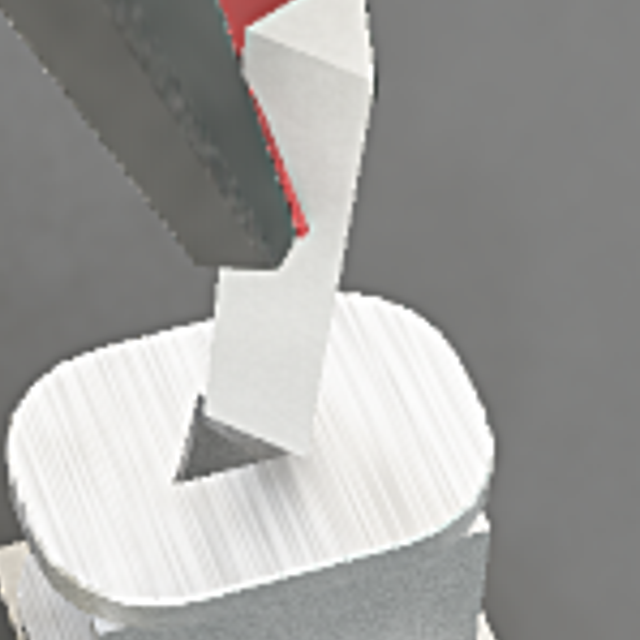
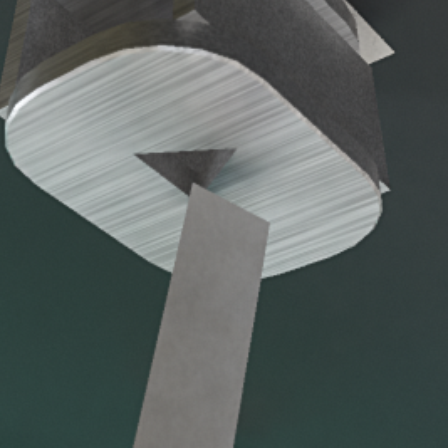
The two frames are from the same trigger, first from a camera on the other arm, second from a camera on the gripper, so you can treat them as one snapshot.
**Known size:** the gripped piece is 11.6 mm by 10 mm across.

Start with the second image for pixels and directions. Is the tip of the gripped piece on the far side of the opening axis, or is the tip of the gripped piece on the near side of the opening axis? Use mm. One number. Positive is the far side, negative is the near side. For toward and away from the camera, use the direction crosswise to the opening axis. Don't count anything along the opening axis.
+4.0
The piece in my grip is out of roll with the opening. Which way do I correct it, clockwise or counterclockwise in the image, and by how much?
Counterclockwise, by 42.3°.
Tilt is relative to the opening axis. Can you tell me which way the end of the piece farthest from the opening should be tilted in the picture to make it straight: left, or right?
Right
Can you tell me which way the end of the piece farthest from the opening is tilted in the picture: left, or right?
Left
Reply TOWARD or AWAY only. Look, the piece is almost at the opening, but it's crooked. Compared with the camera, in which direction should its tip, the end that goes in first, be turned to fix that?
AWAY
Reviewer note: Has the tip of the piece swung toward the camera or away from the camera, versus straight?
The tip has swung 7.2° toward the camera.
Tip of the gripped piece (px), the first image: [268, 409]
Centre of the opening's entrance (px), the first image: [220, 443]
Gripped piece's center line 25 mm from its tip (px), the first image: [287, 284]
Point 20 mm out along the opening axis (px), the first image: [220, 310]
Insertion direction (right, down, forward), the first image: [0.05, 0.50, 0.87]
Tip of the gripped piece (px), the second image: [216, 209]
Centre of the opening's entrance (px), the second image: [188, 168]
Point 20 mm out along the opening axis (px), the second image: [185, 327]
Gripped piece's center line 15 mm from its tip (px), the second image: [191, 332]
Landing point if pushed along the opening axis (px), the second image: [216, 188]
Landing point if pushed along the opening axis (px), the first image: [268, 429]
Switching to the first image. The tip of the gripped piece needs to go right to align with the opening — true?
No
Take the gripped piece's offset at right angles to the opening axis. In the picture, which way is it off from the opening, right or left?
right
